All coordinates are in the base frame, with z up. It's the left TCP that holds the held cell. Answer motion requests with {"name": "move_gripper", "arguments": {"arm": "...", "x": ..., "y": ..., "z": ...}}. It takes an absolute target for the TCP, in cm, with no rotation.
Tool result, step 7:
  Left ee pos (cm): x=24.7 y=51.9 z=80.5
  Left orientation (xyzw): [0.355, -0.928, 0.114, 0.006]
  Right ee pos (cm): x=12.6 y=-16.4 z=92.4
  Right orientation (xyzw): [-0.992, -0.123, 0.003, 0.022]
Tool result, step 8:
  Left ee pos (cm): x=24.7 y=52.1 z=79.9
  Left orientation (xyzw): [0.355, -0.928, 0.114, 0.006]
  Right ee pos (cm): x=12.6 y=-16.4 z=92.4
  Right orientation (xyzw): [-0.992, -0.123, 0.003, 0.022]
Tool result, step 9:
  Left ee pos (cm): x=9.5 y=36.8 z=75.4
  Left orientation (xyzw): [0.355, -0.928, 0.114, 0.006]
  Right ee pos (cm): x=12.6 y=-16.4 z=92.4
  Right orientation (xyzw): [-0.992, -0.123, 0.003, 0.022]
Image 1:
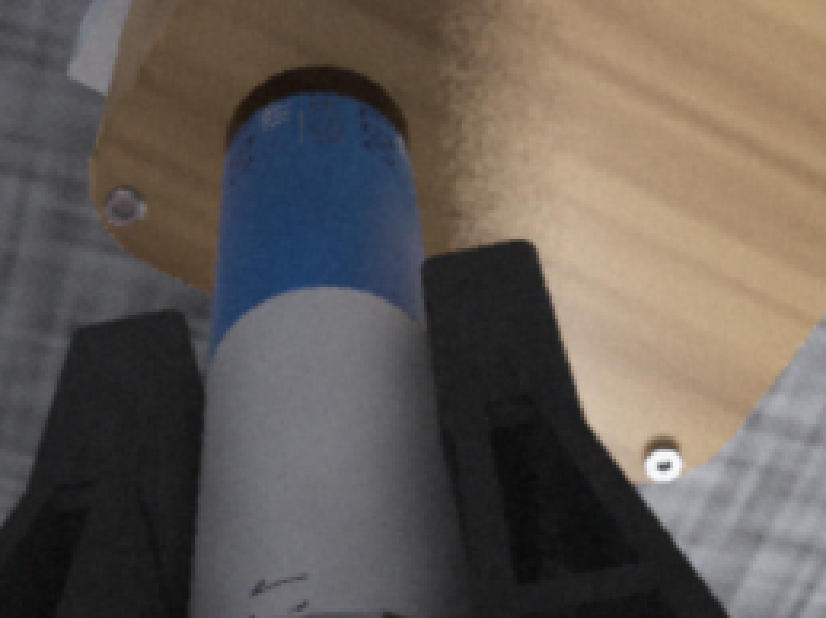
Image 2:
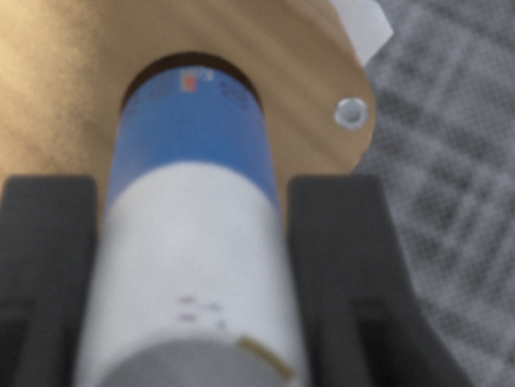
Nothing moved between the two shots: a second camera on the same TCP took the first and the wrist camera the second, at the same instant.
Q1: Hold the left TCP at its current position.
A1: {"name": "move_gripper", "arguments": {"arm": "left", "x": 9.5, "y": 36.8, "z": 75.4}}
